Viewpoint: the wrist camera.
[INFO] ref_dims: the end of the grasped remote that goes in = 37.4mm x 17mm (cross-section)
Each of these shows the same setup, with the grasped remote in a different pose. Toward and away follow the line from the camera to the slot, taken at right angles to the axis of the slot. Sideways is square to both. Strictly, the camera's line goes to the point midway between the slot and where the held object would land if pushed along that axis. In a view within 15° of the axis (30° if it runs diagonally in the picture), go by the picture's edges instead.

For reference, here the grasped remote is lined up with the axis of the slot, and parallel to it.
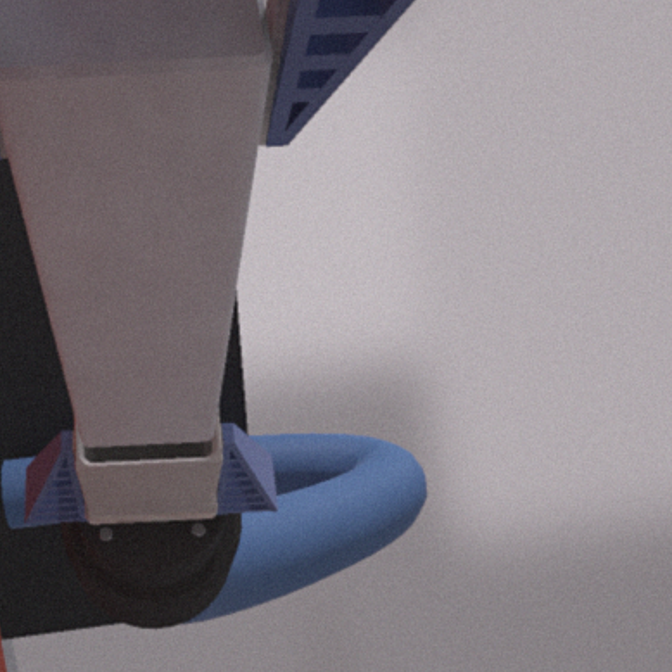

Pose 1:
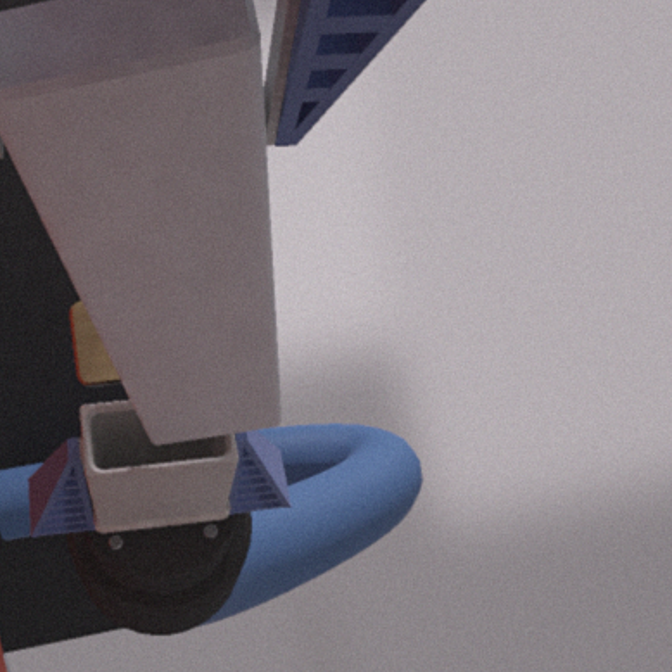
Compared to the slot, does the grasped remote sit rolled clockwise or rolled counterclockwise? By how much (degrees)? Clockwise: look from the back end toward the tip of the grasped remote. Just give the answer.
1° clockwise

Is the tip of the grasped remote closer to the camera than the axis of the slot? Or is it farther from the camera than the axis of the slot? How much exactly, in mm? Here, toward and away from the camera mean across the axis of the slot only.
7 mm farther

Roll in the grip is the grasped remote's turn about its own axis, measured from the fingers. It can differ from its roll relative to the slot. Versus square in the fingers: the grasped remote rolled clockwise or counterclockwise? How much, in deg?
3° counterclockwise

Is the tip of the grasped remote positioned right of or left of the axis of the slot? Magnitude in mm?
15 mm right
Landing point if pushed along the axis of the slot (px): [212, 414]

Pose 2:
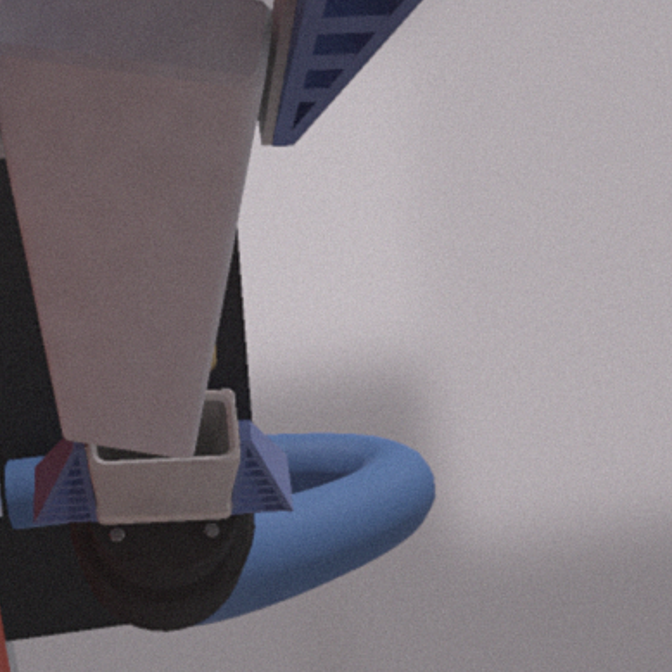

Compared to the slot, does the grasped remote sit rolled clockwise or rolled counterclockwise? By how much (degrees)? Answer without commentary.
12° clockwise

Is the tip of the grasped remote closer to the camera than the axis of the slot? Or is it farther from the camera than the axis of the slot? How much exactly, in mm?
1 mm farther

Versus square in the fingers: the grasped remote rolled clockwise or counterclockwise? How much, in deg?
12° clockwise

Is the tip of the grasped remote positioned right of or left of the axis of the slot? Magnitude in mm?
9 mm left
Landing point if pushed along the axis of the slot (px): [132, 427]

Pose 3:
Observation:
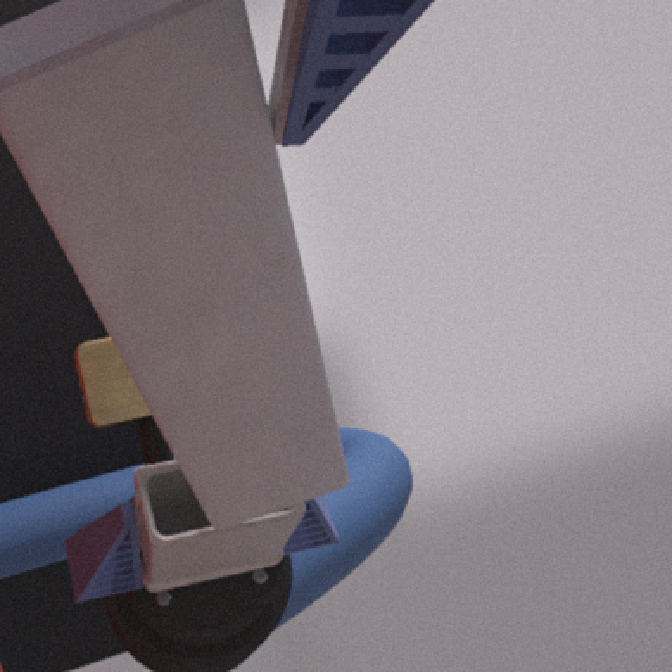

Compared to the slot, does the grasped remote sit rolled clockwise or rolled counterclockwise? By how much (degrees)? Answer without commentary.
1° counterclockwise

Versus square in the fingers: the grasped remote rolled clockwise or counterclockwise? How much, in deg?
9° counterclockwise

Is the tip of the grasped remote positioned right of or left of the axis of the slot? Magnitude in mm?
13 mm right
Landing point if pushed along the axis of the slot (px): [269, 492]

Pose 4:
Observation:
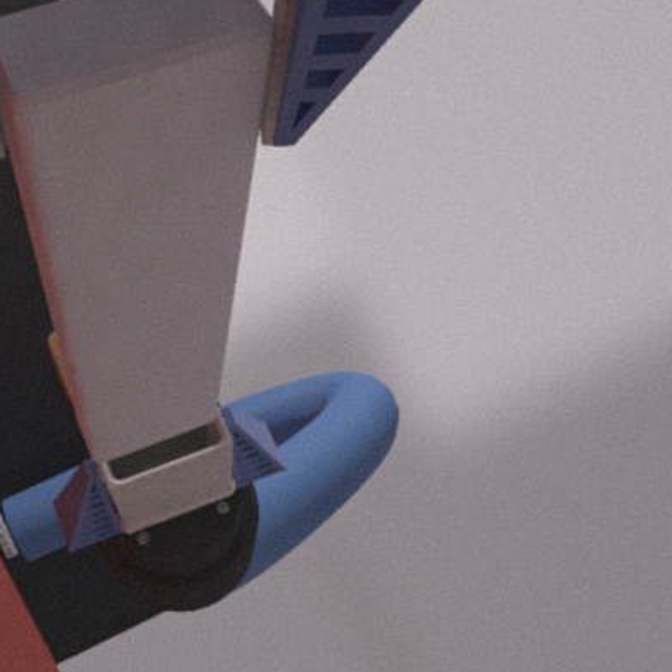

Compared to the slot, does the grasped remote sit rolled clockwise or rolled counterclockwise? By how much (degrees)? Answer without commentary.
2° counterclockwise

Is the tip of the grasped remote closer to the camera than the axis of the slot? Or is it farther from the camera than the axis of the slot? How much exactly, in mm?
6 mm closer

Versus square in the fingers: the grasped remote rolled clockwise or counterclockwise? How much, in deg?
19° counterclockwise

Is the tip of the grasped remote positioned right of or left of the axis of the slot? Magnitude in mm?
3 mm left
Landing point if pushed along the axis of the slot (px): [155, 456]

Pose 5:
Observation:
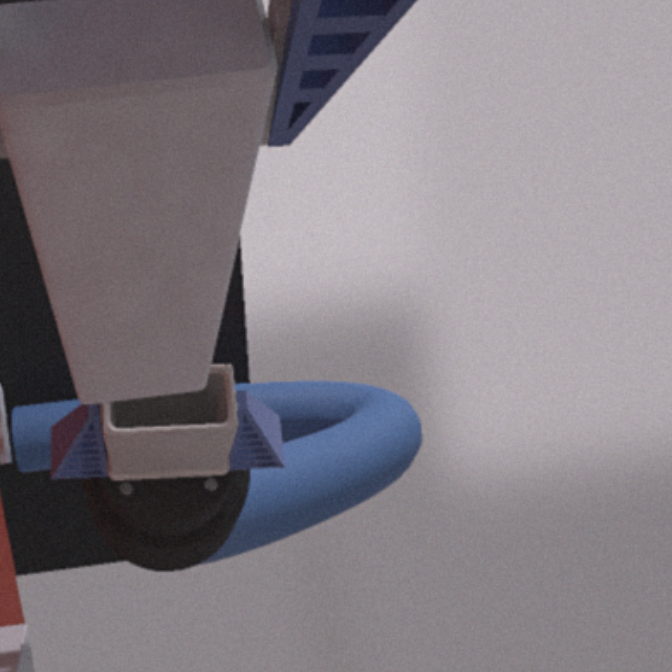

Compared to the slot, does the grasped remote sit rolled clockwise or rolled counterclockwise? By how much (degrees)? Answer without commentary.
5° counterclockwise

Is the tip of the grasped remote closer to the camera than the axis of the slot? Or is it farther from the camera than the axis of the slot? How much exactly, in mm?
1 mm closer

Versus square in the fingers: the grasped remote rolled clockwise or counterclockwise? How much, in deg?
5° counterclockwise

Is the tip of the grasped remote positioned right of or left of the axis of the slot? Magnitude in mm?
9 mm left
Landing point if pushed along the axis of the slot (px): [141, 401]

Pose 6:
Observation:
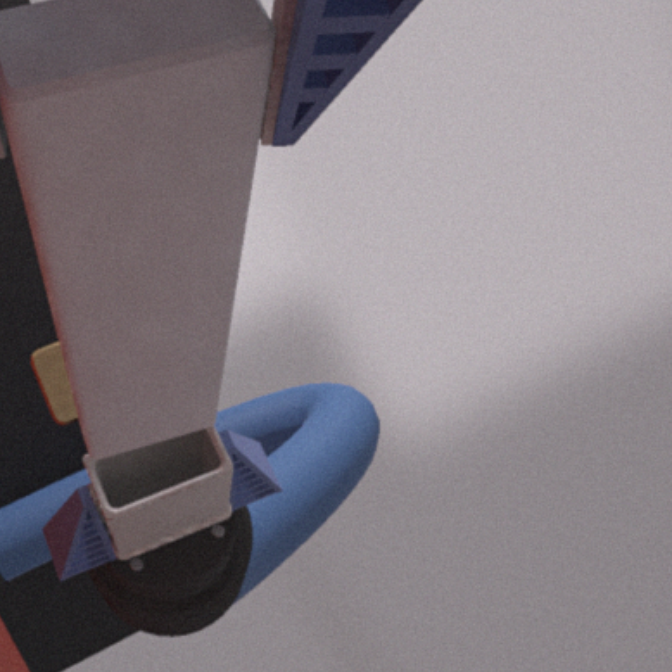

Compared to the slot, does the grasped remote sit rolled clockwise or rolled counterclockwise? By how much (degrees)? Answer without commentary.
4° clockwise

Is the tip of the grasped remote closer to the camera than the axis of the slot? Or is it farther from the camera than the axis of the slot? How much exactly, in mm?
4 mm farther

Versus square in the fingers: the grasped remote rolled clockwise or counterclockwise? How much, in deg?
15° counterclockwise

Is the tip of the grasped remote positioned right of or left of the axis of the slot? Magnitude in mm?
1 mm left
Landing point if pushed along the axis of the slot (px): [151, 450]

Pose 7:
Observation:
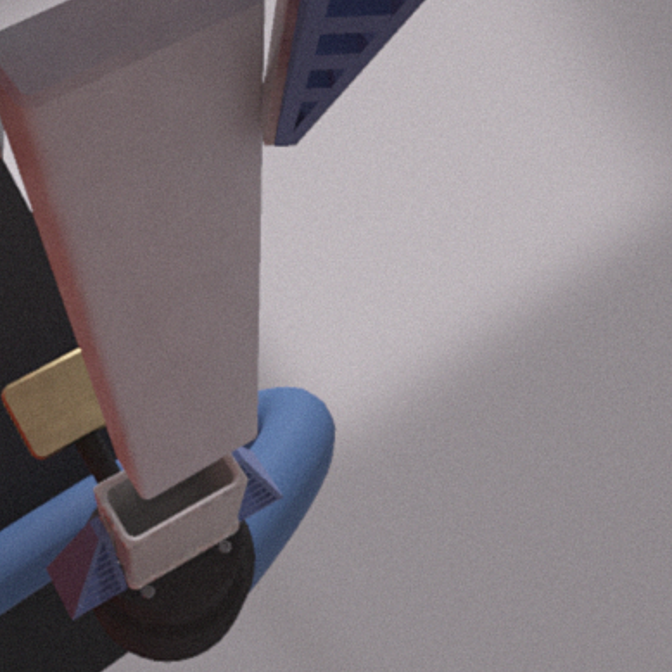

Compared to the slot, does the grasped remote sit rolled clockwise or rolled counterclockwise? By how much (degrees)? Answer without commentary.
0°

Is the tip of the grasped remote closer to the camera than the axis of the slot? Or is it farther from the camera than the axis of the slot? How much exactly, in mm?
3 mm farther

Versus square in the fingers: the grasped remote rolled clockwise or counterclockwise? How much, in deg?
27° counterclockwise

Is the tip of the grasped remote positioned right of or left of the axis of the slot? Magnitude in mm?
4 mm right
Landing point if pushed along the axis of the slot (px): [185, 477]
